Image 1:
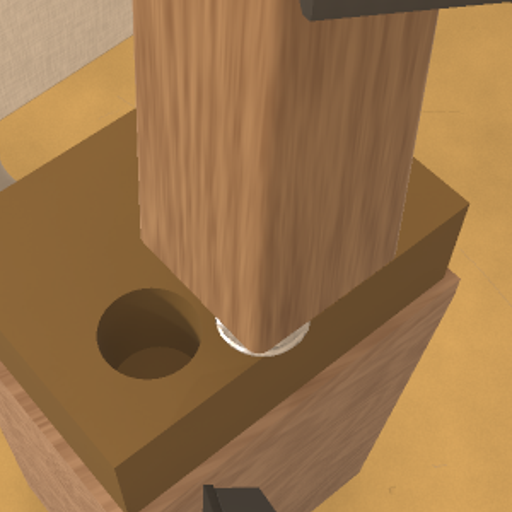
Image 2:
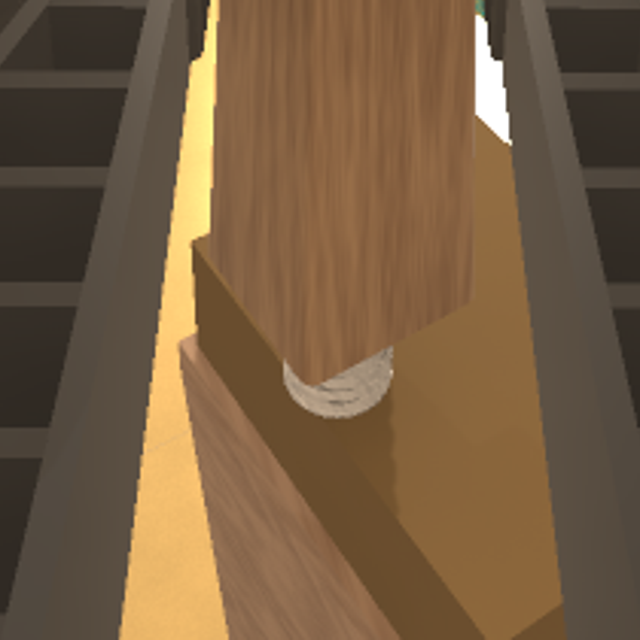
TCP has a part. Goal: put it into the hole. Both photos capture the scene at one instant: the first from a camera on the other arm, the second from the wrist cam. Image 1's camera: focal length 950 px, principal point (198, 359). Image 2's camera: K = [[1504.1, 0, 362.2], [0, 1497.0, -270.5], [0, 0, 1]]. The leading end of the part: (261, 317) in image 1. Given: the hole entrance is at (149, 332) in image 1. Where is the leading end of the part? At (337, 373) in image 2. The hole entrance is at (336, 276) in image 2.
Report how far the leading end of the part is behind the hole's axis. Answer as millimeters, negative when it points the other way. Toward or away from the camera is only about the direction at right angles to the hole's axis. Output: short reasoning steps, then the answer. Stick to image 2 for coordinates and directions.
Image 2: tip at (337, 373), hole at (336, 276)
Image 1: tip at (261, 317), hole at (149, 332)
Let g be the gap along the axis, d the offset away from image 2's camera, and s the offset to the right in image 2
s ≈ 0.1 mm
In image 2 it looks -13.1 mm out along the axis: 0.68 g + 0.74 d = -13.1
In image 1 it looks 18.6 mm across the axis (right is positive): -1.0 d + 0.05 s = 18.6
Solving: g = 1.0 mm, d = -18.6 mm
So: -18.6
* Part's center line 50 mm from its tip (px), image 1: (277, 93)
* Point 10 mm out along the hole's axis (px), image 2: (336, 228)
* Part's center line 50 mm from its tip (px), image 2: (343, 108)
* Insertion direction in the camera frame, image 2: [-0.01, 0.89, 0.46]
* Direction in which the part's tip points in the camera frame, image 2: [-0.02, 0.88, 0.47]
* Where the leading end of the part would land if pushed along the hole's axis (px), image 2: (337, 377)
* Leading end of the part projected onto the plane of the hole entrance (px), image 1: (261, 319)
